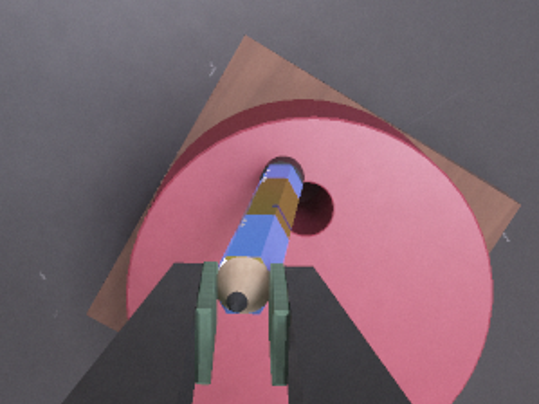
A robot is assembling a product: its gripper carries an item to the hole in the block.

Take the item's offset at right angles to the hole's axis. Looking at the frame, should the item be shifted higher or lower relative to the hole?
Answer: Lower
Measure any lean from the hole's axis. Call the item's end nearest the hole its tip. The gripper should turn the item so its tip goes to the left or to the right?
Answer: So the tip goes to the left.
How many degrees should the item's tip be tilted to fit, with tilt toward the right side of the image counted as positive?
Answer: -5°
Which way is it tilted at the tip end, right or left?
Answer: right
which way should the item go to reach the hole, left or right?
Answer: right
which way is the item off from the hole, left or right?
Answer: left
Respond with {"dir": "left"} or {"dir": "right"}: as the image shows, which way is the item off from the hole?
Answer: {"dir": "left"}
